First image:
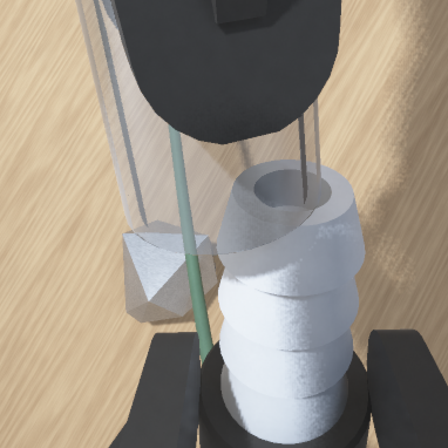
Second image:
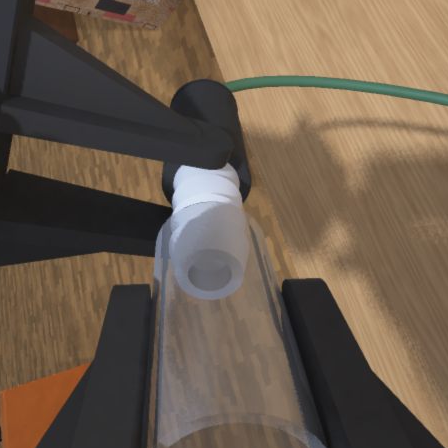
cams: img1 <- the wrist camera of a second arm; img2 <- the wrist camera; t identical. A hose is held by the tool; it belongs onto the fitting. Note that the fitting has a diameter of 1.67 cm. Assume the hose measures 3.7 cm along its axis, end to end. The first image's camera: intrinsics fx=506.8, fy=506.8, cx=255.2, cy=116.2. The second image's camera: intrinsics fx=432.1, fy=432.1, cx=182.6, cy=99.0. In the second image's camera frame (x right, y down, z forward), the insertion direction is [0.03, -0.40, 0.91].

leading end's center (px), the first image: [223, 193]
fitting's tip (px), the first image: [292, 189]
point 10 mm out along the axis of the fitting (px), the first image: [296, 103]
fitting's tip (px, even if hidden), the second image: [209, 275]
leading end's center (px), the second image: [210, 248]
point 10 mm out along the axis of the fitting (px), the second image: [211, 320]
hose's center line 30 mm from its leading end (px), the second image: [228, 414]
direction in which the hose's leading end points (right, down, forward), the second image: [-0.01, -0.32, 0.95]
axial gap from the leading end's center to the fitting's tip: 1 mm
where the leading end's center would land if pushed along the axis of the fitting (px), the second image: [210, 244]
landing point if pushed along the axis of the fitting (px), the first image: [224, 201]
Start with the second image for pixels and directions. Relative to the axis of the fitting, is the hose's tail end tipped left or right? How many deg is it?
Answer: right, 2.4 deg
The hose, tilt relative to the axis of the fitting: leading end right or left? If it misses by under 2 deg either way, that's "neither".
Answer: left
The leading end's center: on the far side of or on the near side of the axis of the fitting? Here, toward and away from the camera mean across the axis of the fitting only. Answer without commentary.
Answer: near side
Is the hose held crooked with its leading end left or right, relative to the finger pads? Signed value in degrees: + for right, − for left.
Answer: 0.0
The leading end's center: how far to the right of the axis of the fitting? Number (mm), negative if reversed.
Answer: 0
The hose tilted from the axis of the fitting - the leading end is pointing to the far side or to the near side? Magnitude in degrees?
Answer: far side, 5.0 deg
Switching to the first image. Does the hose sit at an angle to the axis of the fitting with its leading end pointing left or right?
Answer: right
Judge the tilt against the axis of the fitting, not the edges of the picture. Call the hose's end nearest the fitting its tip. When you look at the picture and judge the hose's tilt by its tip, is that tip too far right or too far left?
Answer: The tip is too far right.
